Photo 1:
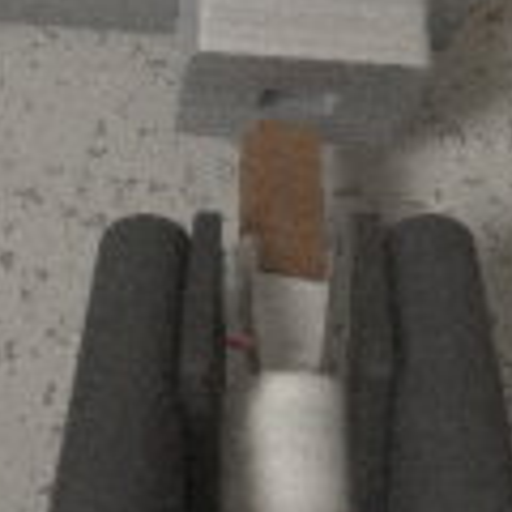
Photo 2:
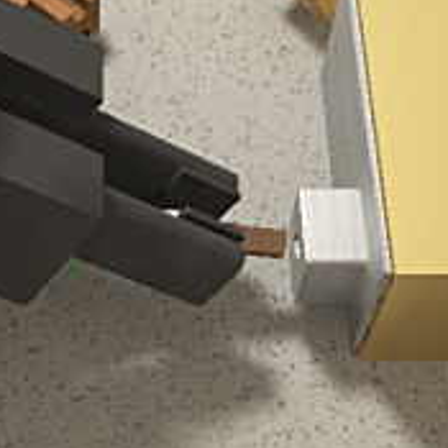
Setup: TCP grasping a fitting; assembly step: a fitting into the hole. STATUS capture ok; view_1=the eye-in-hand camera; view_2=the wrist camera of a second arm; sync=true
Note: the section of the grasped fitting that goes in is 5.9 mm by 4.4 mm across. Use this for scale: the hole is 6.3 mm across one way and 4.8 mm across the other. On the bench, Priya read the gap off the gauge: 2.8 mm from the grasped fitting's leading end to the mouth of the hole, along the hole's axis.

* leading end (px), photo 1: (280, 135)
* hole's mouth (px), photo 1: (296, 102)
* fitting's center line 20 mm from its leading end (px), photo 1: (284, 351)
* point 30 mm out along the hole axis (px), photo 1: (298, 457)
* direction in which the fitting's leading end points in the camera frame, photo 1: [-0.02, -0.76, 0.65]
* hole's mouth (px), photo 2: (296, 246)
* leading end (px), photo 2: (283, 244)
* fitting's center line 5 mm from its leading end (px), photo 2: (262, 242)
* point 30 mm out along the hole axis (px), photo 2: (168, 246)
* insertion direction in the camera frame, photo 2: [1.00, 0.00, 0.00]
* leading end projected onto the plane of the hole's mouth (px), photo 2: (295, 244)
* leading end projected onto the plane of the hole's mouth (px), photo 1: (280, 106)
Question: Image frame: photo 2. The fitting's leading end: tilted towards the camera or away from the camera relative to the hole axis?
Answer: away
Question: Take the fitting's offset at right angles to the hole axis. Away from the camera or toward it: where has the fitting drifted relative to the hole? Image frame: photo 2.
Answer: Away from it
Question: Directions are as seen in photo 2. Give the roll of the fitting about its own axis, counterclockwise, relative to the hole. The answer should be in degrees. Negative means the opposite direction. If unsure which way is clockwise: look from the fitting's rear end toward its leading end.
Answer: -17
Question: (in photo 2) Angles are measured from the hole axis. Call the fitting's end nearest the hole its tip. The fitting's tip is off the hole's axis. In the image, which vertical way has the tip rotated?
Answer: Down
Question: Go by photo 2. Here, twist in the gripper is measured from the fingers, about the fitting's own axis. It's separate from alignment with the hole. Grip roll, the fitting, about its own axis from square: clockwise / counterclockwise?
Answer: clockwise
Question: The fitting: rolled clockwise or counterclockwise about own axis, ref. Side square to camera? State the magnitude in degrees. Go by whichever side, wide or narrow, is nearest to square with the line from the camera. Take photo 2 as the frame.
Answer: Hard to tell from this view: probably between 3° clockwise and 45° counterclockwise. A closer look or another angle would help.
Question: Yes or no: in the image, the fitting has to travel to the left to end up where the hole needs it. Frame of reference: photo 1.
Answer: No
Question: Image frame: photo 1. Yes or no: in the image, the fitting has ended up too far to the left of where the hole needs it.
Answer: Yes
